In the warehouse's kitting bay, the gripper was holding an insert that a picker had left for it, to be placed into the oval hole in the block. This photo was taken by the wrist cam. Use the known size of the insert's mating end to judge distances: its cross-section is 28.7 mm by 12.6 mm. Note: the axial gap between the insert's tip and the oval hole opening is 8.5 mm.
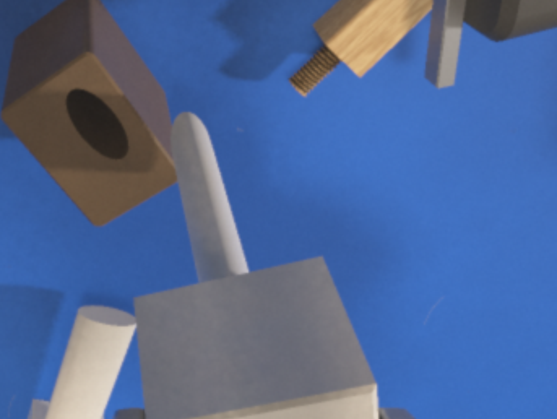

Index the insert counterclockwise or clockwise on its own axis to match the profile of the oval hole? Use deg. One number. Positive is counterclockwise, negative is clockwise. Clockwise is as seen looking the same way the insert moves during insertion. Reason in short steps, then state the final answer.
Across its tip, its midline runs from [172, 156] to [211, 146]
Matched to the oval hole, that would run from [175, 161] to [209, 141]
So it's rolled about 20° clockwise
Answer: 20
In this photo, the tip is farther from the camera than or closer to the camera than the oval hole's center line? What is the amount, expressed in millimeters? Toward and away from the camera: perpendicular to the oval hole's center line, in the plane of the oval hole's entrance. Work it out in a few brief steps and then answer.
Tip at [192, 151], oval hole at [97, 125]
Gap along the axis ≈ 8.5 mm
Pushed straight in, it lands at [189, 138]
Its miss has a component of 28.3 px farther from the camera
Scale that way ≈ 2.76 px/mm
Offset = 28.3 / 2.76 = 10.3 mm
Answer: farther, 10.3 mm
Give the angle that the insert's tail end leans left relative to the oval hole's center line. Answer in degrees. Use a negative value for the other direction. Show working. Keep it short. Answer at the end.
Tip at [192, 151]
50 mm back along its center line: [215, 246]
If it were straight, that would be at [214, 244]
The difference has a component of 1.3 px right
At about 3.83 px/mm, that's 1.3 / 3.83 = 0.3 mm
Its tail end leans asin(0.3 / 50) = 0° that way
Answer: 0
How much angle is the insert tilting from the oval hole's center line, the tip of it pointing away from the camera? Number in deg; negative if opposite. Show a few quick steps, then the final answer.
Tip at [192, 151]
50 mm back along its center line: [215, 246]
If it were straight, that would be at [214, 244]
The difference has a component of 2.6 px farther from the camera
At about 3.01 px/mm, that's 2.6 / 3.01 = 0.9 mm
Its tail end leans asin(0.9 / 50) = 1° that way, so its tip points closer to the camera
Answer: -1
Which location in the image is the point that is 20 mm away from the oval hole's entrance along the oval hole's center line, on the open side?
[99, 155]
